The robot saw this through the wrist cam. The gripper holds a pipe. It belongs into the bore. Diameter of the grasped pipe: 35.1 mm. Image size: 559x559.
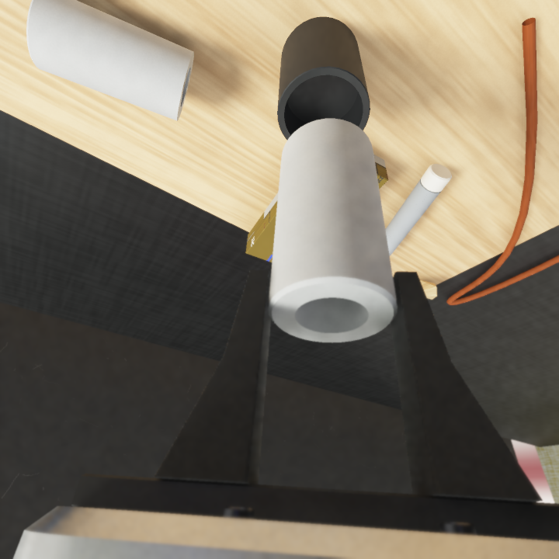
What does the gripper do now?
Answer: Shift the pipe 4.3 mm further from the camera. Then slide it straight in.

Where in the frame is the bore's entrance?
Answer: (323, 115)

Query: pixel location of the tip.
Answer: (326, 161)

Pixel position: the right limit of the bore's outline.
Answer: (362, 110)

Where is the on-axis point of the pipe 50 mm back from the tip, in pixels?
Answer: (329, 263)

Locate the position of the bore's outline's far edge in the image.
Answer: (325, 149)

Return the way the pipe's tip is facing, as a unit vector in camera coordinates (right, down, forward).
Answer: [0.06, -0.81, 0.58]

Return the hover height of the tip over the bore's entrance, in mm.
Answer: 39.1 mm

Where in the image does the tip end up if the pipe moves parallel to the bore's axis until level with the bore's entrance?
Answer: (323, 106)

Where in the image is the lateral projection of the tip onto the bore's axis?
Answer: (326, 170)

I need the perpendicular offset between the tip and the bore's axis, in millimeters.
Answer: 4.3 mm
